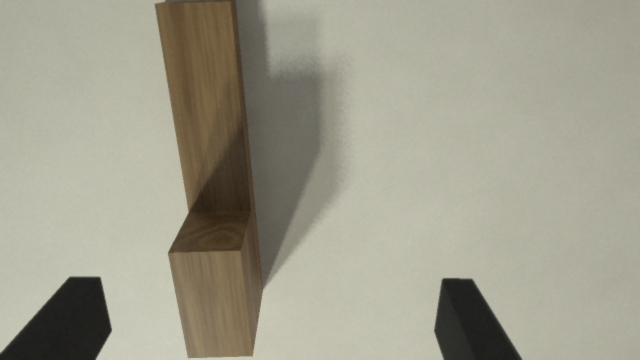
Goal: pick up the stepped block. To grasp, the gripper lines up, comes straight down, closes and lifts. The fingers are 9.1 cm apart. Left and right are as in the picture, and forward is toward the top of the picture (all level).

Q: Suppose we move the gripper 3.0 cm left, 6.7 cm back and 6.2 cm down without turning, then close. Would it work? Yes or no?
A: Yes

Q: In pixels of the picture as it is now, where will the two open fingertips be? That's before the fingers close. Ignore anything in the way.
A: (122, 333) and (323, 334)

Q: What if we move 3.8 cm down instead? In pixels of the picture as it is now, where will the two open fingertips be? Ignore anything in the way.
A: (151, 232) and (410, 234)

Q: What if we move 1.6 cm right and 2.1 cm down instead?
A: (184, 260) and (470, 262)

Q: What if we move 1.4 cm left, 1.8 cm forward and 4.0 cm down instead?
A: (103, 183) and (373, 185)
